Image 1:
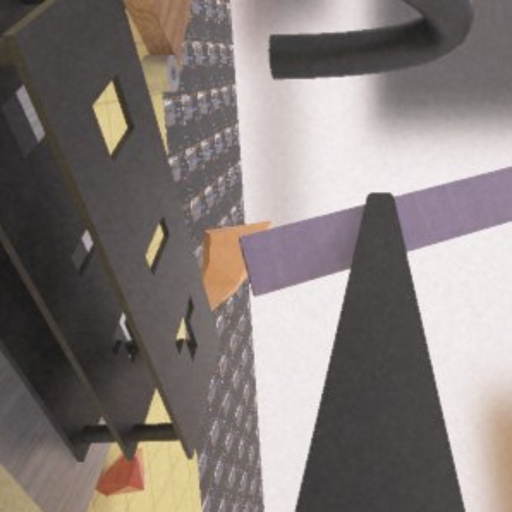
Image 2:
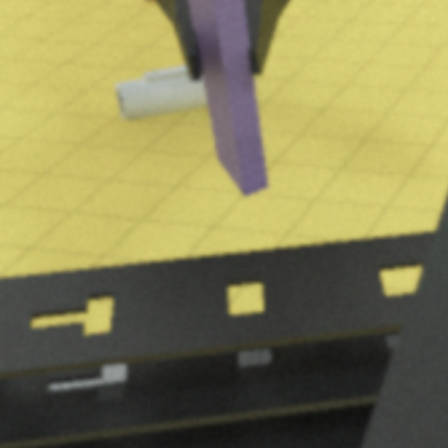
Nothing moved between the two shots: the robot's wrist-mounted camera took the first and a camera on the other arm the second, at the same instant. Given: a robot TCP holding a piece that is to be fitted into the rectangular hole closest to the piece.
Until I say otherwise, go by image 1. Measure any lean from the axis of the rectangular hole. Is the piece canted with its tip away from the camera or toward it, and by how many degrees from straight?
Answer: Tip toward the camera, 15.0°
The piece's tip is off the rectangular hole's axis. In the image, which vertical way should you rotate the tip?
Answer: Up
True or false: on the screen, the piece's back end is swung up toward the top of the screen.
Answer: True
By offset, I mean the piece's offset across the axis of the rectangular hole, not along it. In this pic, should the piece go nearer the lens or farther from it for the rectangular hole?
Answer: Farther
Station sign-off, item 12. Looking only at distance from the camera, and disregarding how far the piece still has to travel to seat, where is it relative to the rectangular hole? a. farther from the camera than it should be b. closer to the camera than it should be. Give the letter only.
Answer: b
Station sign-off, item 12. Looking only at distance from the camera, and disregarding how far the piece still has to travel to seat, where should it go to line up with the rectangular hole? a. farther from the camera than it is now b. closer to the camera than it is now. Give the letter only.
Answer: a
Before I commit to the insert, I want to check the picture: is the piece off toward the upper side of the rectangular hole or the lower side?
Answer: It's off toward the lower side in the picture.
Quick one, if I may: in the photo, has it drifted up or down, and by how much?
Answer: Down, 5.8 mm
